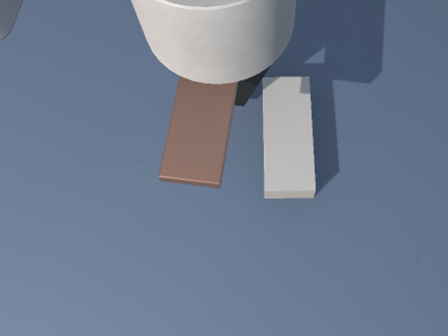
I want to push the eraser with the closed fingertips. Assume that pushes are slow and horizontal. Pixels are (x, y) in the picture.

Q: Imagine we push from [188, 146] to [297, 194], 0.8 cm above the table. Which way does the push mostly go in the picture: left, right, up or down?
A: right

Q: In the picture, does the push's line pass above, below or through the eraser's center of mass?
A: Below it

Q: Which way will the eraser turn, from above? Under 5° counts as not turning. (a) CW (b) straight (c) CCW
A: c
